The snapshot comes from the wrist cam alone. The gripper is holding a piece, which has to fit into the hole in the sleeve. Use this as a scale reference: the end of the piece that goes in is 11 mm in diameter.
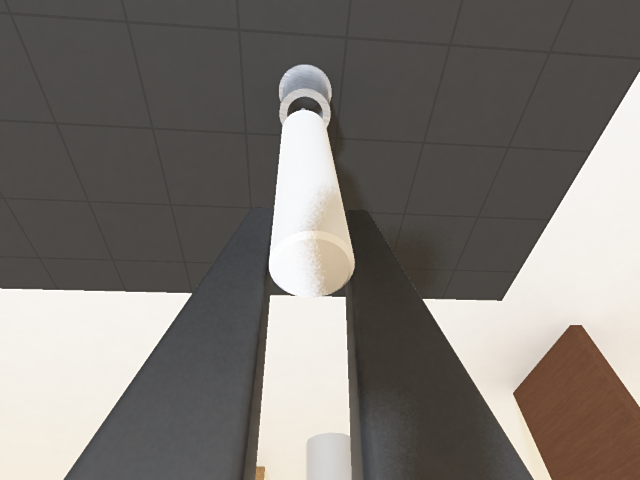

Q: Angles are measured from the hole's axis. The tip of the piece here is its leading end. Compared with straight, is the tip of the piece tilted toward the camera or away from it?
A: The tip is tilted 5° away from the camera.
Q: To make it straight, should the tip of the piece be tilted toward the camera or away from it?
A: The tip should be tilted 5° toward the camera.
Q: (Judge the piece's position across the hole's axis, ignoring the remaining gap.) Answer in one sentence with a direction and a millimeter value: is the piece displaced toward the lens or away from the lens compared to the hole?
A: It is displaced 3 mm toward the lens.
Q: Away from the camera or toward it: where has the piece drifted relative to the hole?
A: Toward it
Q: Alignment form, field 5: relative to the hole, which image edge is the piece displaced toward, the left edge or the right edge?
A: Left edge
